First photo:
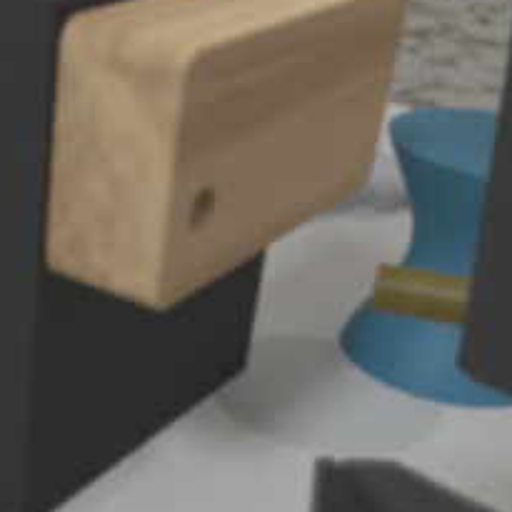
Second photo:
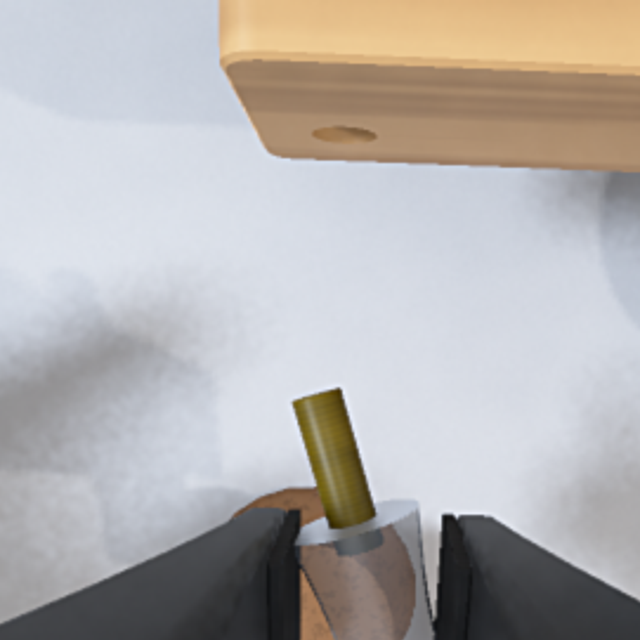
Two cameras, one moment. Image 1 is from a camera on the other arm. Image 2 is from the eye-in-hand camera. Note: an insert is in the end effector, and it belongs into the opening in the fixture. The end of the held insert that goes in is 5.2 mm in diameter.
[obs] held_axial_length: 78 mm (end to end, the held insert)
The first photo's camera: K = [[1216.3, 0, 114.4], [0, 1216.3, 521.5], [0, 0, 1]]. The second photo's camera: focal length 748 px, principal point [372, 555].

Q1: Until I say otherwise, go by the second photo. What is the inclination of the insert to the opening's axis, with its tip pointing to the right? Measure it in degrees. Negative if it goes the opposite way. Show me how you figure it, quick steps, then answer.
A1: Tip at [316, 394]
20 mm back along its center line: [369, 578]
If it were straight, that would be at [313, 583]
The difference has a component of 55.3 px to the right
At about 9.34 px/mm, that's 55.3 / 9.34 = 5.9 mm
Its tail end leans asin(5.9 / 20) = 17° that way, so its tip points to the left
Answer: -17

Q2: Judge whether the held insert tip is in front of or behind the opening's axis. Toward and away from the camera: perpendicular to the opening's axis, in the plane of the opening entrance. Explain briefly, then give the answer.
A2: The second photo: tip at [316, 394], opening at [344, 135]
The first photo: tip at [374, 286], opening at [202, 211]
Let g be the gap along the axis, d the offset away from the second photo's camera, and s the offset to the right in the second photo
s ≈ -2.3 mm
In the second photo it looks 22.6 mm out along the axis: 0.97 g + 0.22 d = 22.6
In the first photo it looks 1.9 mm across the axis (down is positive): 0.94 d - 0.35 s = 1.9
Solving: g = 23.0 mm, d = 1.2 mm
Answer: Behind

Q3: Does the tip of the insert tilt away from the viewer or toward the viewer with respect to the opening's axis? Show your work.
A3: If it were straight, the insert would be seen about 94° from end-on
It's seen about 92° from end-on
Its tail end leans 94 - 92 = 2° toward the viewer, so its tip points away from the viewer
Answer: Away

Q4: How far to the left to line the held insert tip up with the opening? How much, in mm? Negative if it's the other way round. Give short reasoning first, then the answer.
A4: Tip at [316, 394], opening at [344, 135]
Gap along the axis ≈ 23.0 mm
Pushed straight in, it lands at [318, 137]
Its miss has a component of 25.6 px to the left
Scale that way ≈ 11.06 px/mm
Offset = 25.6 / 11.06 = 2.3 mm
Answer: -2.3
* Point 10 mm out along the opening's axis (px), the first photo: [278, 235]
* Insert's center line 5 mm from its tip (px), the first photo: [421, 294]
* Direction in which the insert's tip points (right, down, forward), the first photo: [-0.96, -0.21, 0.19]
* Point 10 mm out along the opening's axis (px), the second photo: [342, 254]
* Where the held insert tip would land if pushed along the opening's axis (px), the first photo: [190, 225]
